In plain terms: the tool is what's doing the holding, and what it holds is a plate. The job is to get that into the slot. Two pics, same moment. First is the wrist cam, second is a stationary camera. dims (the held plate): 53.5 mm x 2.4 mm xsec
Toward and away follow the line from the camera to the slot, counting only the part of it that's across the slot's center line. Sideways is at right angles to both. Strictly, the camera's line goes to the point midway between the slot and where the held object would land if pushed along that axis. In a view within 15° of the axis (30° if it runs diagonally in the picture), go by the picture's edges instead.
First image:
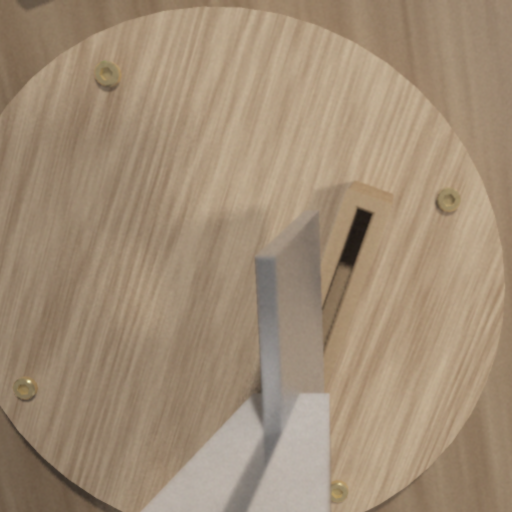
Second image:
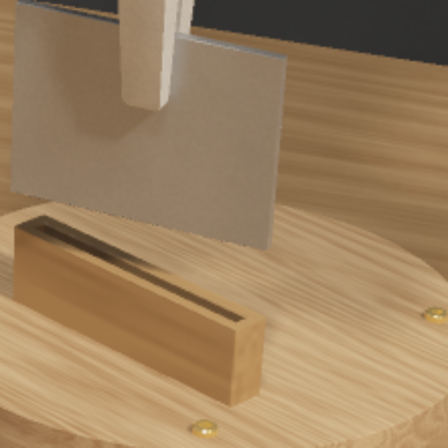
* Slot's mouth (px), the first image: [317, 343]
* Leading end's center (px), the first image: [316, 362]
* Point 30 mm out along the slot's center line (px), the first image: [291, 408]
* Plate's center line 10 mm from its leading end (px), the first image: [308, 384]
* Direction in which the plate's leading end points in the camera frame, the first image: [0.00, -0.22, 0.98]
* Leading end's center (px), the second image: [139, 219]
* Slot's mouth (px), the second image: [137, 270]
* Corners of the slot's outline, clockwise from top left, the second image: [33, 226], [44, 222], [246, 316], [235, 321]
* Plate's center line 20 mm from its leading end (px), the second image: [144, 122]
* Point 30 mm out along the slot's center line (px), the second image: [144, 126]
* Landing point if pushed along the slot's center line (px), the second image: [136, 273]
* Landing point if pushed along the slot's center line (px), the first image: [324, 341]
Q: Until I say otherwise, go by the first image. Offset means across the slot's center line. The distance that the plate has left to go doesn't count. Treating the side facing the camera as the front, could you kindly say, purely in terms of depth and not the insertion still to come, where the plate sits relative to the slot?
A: In front of it
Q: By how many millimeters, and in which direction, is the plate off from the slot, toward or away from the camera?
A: 0.9 mm toward the camera
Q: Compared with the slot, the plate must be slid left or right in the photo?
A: Left
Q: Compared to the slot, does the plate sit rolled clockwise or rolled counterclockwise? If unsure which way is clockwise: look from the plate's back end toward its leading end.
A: Counterclockwise
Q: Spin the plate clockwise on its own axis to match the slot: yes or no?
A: Yes
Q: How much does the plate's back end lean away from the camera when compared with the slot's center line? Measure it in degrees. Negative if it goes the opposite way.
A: 0
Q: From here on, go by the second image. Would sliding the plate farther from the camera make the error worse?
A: No
